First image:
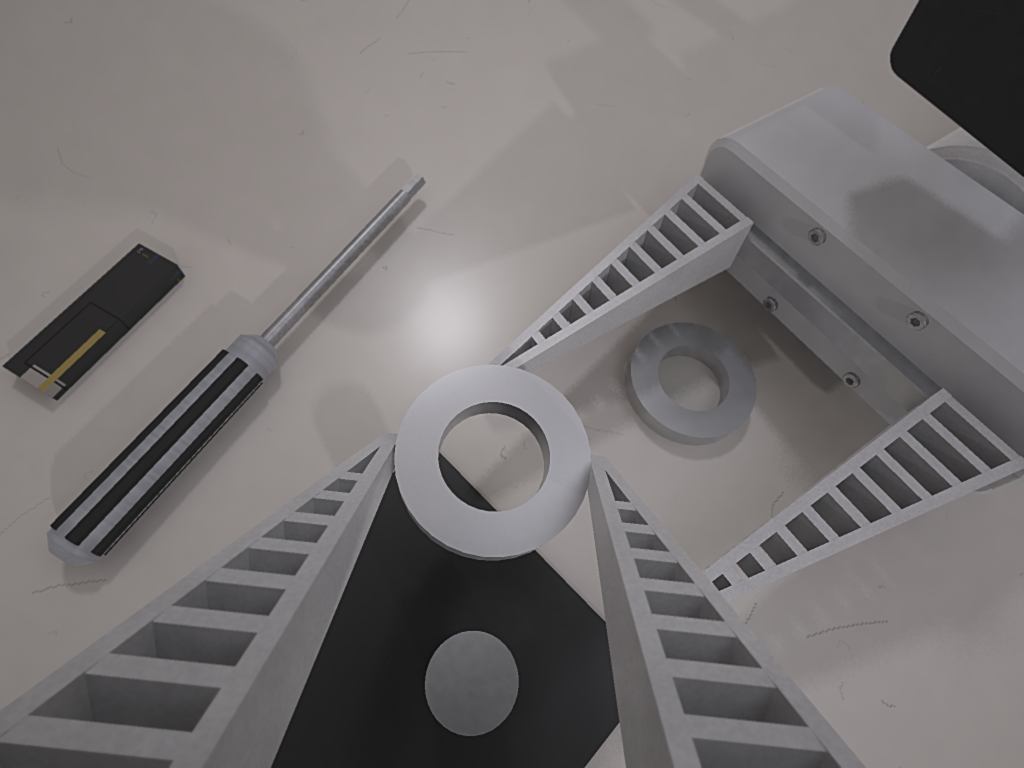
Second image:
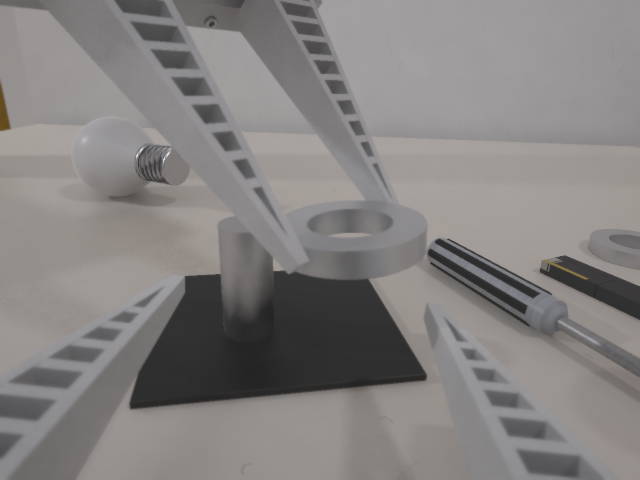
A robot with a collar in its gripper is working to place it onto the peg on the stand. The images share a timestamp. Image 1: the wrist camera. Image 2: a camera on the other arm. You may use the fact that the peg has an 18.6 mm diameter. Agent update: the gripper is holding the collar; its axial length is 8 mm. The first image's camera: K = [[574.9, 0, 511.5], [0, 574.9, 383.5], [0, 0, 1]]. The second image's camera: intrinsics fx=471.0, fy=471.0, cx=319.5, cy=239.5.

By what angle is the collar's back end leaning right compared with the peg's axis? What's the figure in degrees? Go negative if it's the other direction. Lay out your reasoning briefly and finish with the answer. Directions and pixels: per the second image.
Leading end at (350, 247)
10 mm back along its center line: (349, 214)
If it were straight, that would be at (352, 214)
The difference has a component of 2.5 px left
At about 3.59 px/mm, that's 2.5 / 3.59 = 0.7 mm
Its back end leans asin(0.7 / 10) = 4° that way, so its leading end points right
Answer: -4
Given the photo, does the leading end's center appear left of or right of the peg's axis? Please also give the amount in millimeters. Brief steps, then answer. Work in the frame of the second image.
Leading end at (350, 247), peg at (245, 223)
Gap along the axis ≈ 3.0 mm
Pushed straight on, it lands at (350, 257)
Its miss has a component of 103.9 px right
Scale that way ≈ 3.18 px/mm
Offset = 103.9 / 3.18 = 32.7 mm
Answer: 32.7 mm right
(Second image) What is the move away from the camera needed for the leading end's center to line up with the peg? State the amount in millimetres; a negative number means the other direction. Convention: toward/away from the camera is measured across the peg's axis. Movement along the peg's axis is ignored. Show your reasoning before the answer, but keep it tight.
Leading end at (350, 247), peg at (245, 223)
Gap along the axis ≈ 3.0 mm
Pushed straight on, it lands at (350, 257)
Its miss has a component of 33.9 px towards the camera
Scale that way ≈ 1.14 px/mm
Offset = 33.9 / 1.14 = 29.7 mm
Answer: 29.7
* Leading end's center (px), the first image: (491, 463)
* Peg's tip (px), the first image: (472, 681)
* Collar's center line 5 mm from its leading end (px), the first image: (493, 458)
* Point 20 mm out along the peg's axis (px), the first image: (474, 686)
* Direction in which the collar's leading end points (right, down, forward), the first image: [-0.12, 0.37, 0.92]
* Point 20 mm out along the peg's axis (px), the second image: (243, 165)
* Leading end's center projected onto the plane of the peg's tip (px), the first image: (490, 467)
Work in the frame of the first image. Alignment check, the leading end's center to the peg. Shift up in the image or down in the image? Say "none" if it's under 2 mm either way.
Down
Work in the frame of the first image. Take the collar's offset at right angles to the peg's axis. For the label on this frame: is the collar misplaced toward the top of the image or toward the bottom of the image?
Top
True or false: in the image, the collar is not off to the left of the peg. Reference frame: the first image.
True
